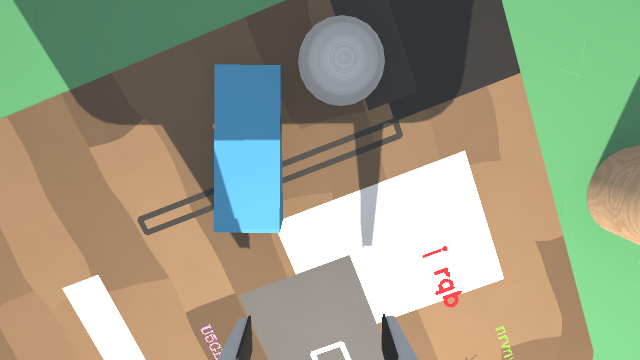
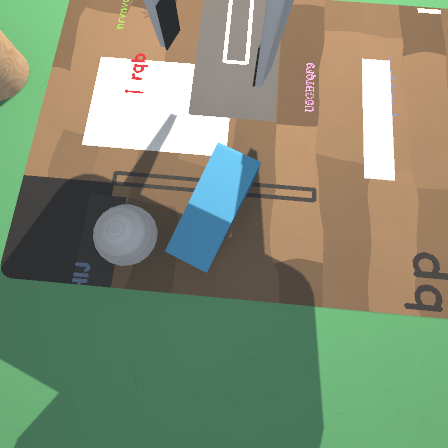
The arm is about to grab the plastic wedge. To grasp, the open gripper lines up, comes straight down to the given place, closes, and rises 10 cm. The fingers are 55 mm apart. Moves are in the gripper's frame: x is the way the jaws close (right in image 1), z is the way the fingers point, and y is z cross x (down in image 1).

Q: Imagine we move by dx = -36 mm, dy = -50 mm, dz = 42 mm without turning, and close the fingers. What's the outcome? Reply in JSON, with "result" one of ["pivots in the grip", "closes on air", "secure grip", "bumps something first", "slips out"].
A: {"result": "secure grip"}

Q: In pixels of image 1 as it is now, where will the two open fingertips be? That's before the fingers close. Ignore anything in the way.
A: (188, 193) and (298, 192)

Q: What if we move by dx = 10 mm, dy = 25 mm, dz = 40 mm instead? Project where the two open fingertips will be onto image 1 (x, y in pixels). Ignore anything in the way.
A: (284, 328) and (385, 327)

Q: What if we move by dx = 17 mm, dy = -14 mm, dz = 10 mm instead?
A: (293, 289) and (417, 288)

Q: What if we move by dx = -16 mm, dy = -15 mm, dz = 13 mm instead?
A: (219, 286) and (342, 284)

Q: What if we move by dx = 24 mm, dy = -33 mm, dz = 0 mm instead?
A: (308, 259) and (443, 258)
